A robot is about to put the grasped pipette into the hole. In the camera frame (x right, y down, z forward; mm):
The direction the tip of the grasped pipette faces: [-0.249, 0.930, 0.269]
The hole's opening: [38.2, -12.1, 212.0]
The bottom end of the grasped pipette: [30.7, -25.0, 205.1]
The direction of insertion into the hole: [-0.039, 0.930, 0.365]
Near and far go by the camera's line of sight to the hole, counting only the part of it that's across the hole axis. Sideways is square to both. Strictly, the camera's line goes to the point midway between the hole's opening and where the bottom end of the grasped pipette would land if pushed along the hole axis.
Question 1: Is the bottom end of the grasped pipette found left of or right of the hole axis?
Left
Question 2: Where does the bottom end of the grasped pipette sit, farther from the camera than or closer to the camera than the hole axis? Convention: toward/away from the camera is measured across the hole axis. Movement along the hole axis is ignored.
Closer
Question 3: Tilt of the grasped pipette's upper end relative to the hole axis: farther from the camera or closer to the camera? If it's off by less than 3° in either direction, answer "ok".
Farther
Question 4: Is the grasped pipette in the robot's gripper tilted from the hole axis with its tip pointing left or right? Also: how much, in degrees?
Left, 11°
